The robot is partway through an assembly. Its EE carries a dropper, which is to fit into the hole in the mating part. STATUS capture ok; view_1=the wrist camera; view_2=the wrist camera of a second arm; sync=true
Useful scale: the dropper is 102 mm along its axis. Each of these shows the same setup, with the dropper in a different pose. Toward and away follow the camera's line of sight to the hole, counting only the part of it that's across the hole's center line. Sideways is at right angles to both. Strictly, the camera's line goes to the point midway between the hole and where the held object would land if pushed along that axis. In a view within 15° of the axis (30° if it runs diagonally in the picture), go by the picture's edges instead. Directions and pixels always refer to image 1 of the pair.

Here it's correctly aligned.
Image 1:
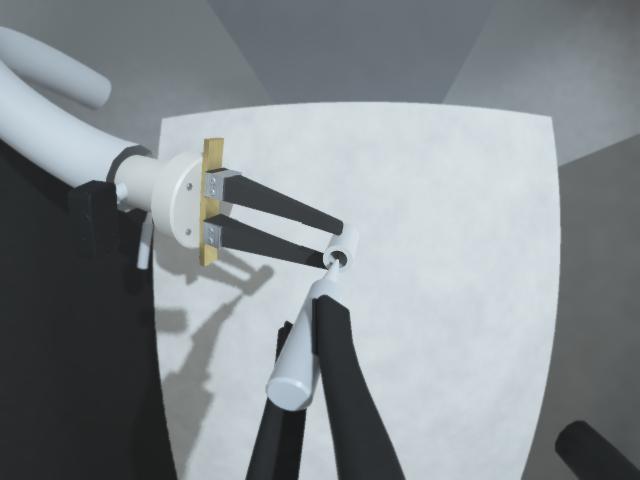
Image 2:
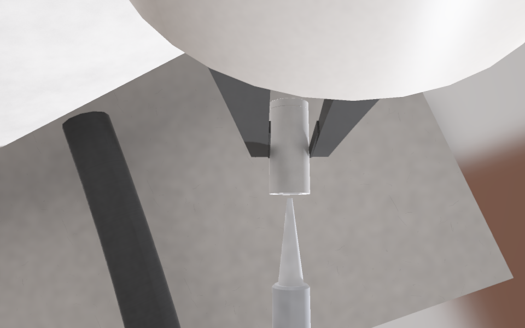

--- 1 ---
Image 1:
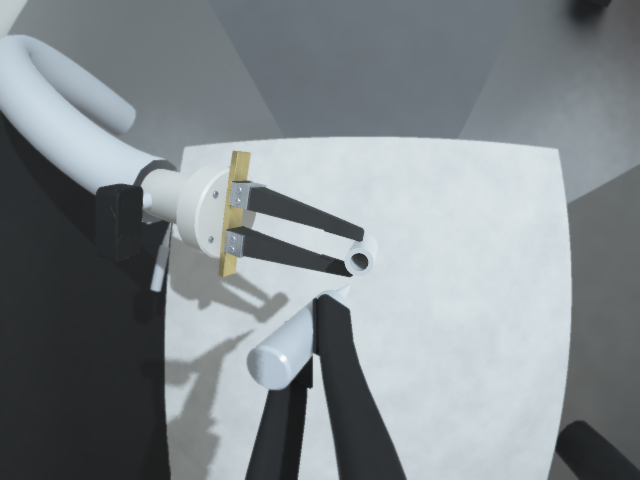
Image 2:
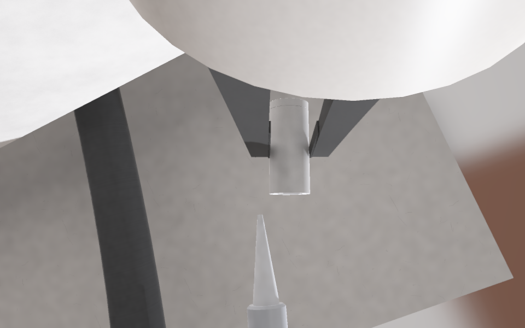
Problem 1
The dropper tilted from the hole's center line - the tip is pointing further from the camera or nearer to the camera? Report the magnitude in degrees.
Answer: 3° further
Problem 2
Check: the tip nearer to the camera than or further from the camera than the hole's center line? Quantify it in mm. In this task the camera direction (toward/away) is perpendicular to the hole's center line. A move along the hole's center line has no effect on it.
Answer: 12.8 mm further

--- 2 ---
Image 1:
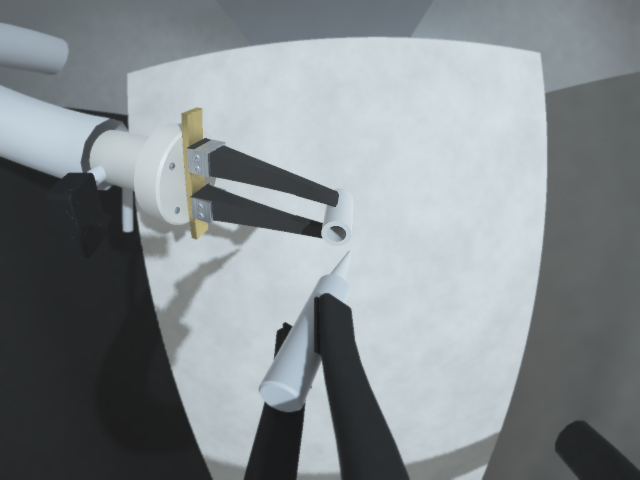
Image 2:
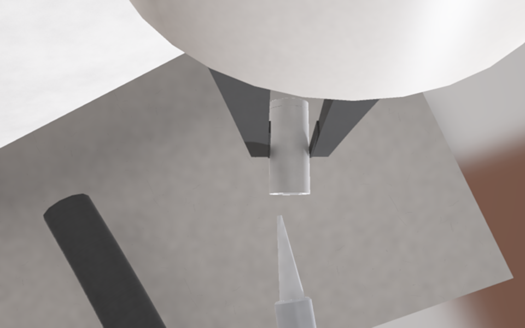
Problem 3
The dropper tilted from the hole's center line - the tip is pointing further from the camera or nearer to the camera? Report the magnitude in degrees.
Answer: 9° further
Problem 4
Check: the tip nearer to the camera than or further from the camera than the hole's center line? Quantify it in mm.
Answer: 5.0 mm further
